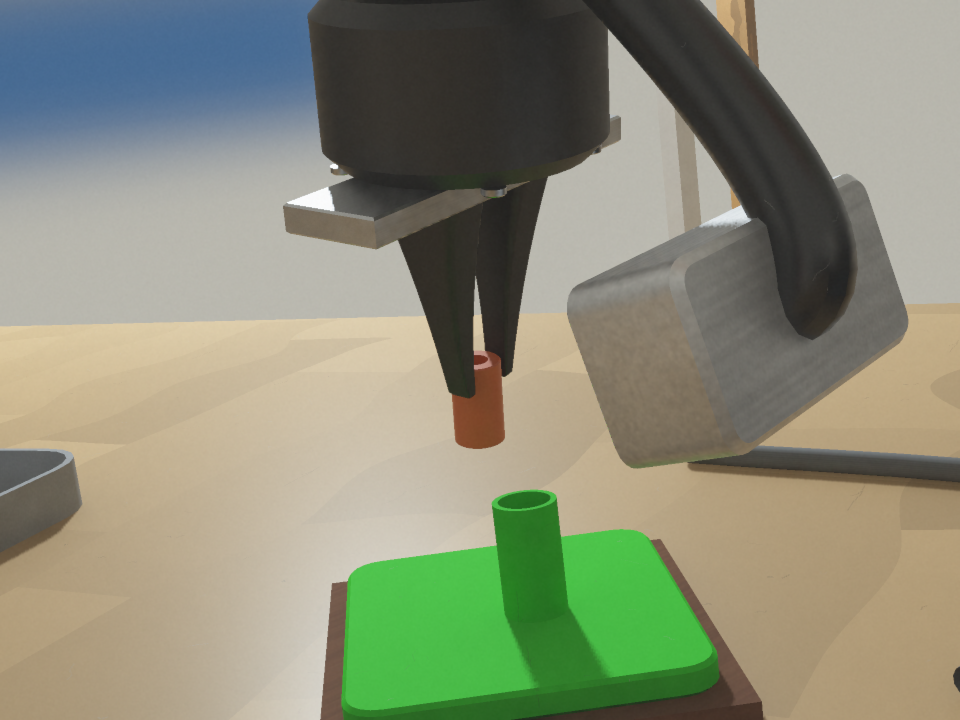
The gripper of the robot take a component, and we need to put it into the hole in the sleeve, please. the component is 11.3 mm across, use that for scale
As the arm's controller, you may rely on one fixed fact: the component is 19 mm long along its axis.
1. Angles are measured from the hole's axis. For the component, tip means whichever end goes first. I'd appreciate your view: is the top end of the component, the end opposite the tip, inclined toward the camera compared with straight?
Yes
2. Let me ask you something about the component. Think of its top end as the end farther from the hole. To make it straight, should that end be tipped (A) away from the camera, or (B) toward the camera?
A
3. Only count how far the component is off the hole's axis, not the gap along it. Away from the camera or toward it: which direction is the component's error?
Away from the camera.
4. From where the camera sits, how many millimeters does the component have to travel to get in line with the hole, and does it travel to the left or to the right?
8 mm, to the right
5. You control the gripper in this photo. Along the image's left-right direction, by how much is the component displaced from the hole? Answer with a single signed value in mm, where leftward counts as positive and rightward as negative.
+8 mm
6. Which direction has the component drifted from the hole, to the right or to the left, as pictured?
It has drifted to the left.
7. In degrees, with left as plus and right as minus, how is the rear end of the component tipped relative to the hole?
-3°
